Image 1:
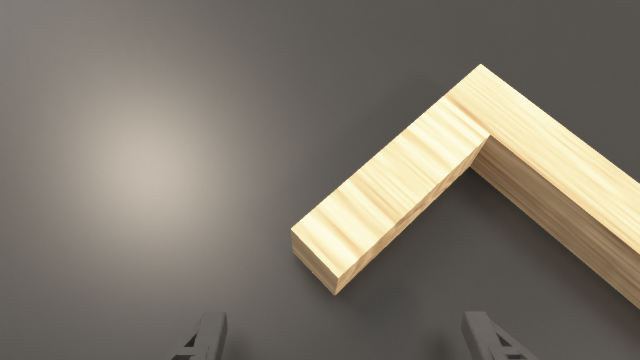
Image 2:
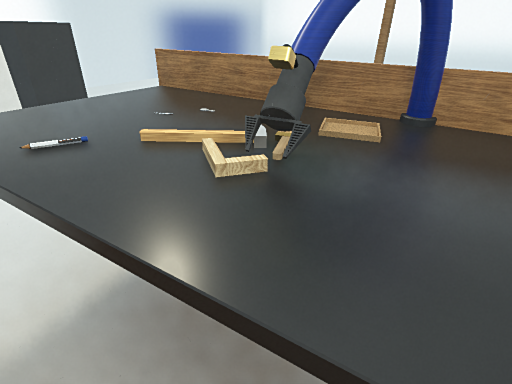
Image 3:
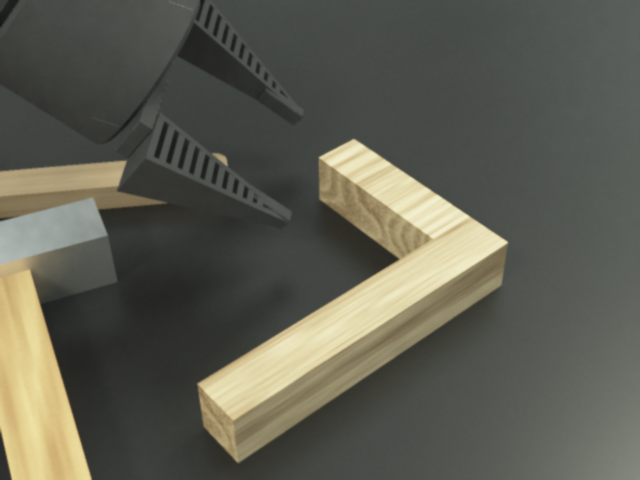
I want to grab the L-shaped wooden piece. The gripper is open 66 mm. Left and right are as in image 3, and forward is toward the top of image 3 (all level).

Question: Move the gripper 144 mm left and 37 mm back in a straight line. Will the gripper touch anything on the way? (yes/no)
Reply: yes
